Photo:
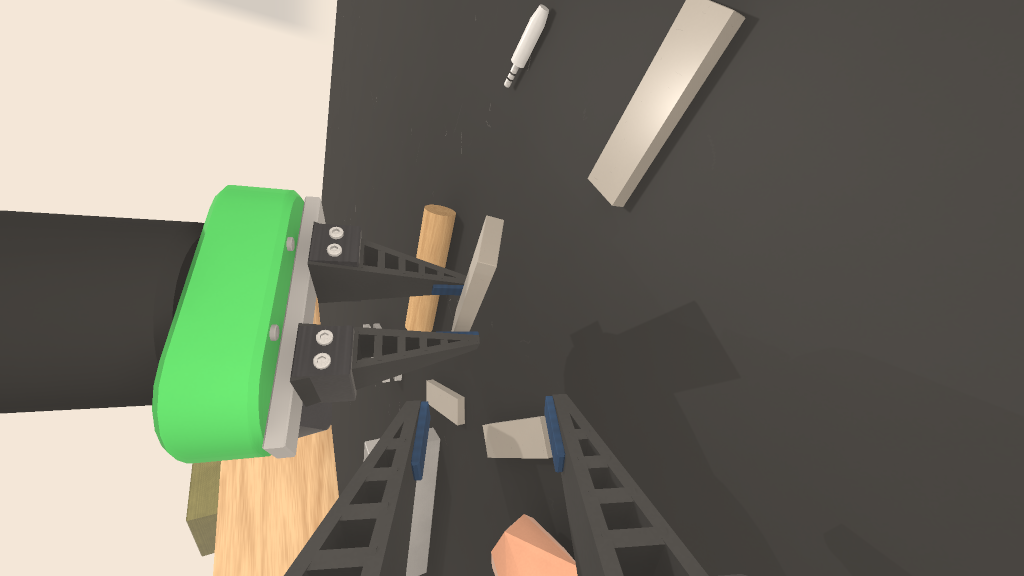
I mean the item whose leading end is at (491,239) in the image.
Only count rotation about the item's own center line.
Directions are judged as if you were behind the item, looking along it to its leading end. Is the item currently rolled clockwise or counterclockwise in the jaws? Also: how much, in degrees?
14.2° counterclockwise
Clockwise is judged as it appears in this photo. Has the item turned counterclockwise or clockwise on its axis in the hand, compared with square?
clockwise
